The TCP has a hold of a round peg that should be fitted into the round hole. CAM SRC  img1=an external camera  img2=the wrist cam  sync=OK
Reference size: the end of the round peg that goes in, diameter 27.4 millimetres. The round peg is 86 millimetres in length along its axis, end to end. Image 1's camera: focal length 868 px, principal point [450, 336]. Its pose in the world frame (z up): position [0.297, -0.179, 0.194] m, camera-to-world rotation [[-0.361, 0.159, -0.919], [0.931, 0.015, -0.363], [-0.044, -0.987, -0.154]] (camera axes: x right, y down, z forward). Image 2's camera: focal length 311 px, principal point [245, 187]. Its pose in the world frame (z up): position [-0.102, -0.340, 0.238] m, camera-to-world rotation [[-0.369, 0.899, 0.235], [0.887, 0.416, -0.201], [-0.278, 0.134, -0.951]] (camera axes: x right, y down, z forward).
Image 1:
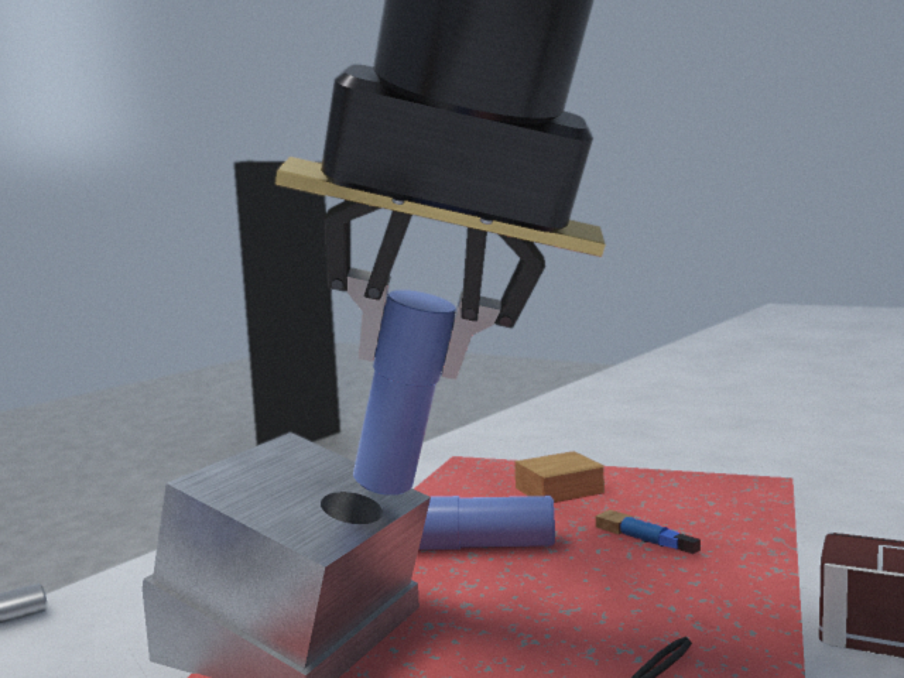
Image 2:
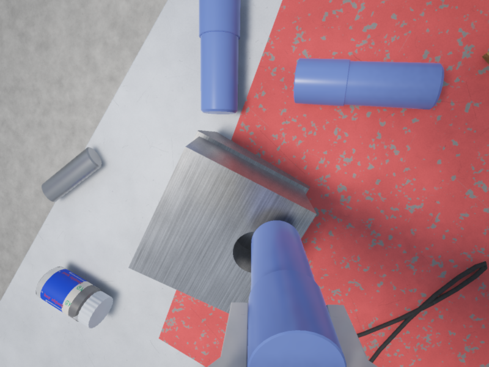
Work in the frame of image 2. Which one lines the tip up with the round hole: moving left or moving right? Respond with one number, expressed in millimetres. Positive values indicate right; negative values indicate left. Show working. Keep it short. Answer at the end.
Tip at [275, 242], round hole at [255, 252]
Gap along the axis ≈ 9.3 mm
Pushed straight in, it lands at [274, 234]
Its miss has a component of 20.3 px right
Scale that way ≈ 1.69 px/mm
Offset = 20.3 / 1.69 = 12.0 mm
Answer: -12.0
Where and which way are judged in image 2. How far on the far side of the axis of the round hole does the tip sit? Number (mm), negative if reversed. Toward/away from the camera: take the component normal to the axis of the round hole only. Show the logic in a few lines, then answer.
Image 2: tip at [275, 242], round hole at [255, 252]
Image 1: tip at [382, 481], round hole at [351, 507]
Let g be the gap along the axis, d the offset away from image 2's camera, and s the offset to the right in image 2
s ≈ 12.0 mm
In image 2 it looks -5.7 mm out along the axis: 0.47 g + 0.88 d - 0.06 s = -5.7
In image 1 it looks 13.7 mm out along the axis: 0.88 g - 0.48 d + 0.04 s = 13.7
Solving: g = 9.2 mm, d = -10.6 mm
Answer: -10.6
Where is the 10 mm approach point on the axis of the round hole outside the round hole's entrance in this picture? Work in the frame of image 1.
[356, 487]
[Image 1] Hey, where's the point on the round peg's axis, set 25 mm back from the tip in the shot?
[393, 431]
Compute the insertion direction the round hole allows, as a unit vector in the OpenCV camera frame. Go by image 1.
[-0.22, 0.93, 0.28]
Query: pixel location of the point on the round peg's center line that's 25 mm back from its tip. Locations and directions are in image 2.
[279, 265]
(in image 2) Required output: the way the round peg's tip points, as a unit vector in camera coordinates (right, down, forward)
[0.02, -0.28, 0.96]
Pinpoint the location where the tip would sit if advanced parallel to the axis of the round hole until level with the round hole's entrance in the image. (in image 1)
[378, 500]
